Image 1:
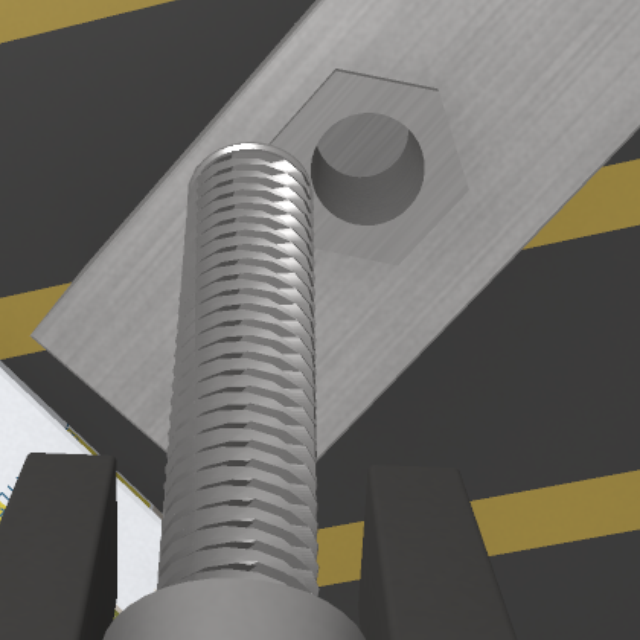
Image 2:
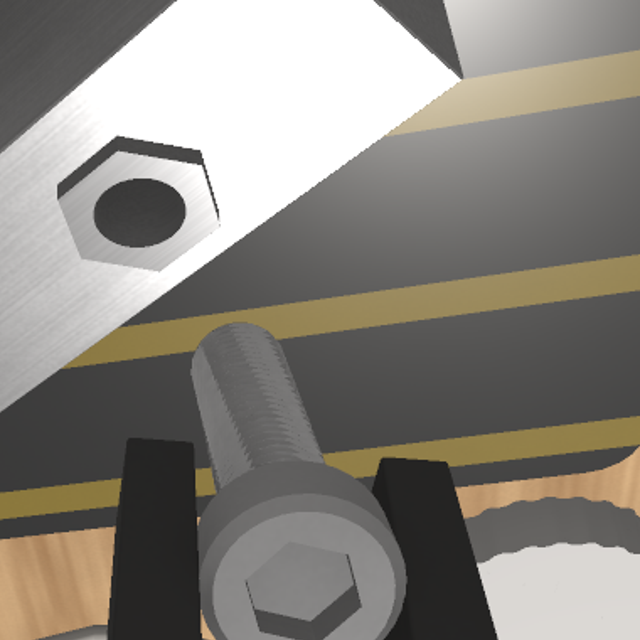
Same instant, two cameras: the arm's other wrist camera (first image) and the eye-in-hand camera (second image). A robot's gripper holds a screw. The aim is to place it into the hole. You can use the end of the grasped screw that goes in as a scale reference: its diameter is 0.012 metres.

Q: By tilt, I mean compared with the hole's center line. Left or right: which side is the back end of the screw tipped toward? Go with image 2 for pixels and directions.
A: Right

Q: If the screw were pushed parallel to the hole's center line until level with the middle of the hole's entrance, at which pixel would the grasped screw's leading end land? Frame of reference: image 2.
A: (223, 224)

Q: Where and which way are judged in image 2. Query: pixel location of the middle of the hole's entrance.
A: (139, 213)

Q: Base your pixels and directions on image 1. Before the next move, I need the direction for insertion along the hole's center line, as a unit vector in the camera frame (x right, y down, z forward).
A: [0.11, -0.26, 0.96]

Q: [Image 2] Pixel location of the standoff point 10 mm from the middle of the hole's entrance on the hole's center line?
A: (142, 264)

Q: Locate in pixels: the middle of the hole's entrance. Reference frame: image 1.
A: (367, 169)

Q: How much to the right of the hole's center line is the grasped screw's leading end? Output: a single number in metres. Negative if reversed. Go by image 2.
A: 0.0112

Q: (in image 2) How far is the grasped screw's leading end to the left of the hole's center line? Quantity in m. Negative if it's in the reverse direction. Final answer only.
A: -0.0112

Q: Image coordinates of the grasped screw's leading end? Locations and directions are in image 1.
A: (250, 189)

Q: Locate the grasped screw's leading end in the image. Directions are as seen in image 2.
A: (237, 365)

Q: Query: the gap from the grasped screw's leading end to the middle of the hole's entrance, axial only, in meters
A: 0.0262 m

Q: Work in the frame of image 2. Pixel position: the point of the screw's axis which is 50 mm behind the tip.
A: (286, 533)

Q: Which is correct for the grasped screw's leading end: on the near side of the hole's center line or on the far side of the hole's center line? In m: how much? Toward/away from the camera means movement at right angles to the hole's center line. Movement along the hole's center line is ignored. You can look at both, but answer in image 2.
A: Far side, 0.0034 m

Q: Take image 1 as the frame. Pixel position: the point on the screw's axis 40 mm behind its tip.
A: (240, 509)

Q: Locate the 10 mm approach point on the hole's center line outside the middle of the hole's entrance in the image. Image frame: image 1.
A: (369, 183)

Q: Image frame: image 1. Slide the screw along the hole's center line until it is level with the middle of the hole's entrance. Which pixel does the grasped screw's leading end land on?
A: (263, 154)

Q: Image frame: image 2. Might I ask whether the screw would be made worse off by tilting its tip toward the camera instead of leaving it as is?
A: No

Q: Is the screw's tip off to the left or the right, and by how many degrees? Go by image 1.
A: The left, 2°
